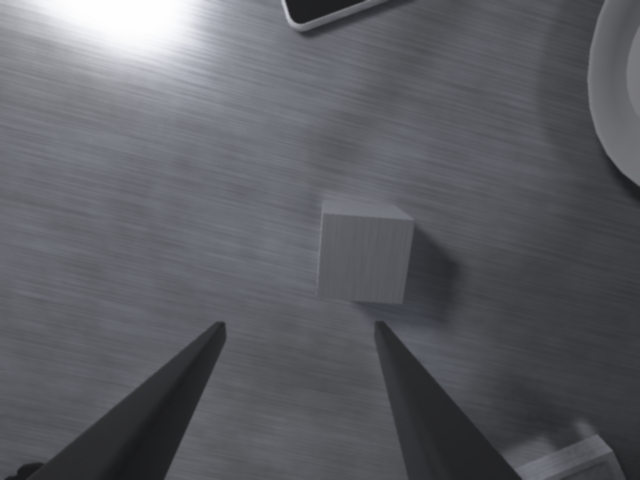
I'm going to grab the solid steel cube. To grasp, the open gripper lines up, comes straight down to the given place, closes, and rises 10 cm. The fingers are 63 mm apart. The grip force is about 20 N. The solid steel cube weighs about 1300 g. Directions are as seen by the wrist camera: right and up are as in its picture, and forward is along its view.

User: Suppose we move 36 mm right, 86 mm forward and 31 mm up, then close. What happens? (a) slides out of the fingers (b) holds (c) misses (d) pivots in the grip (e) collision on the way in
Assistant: b
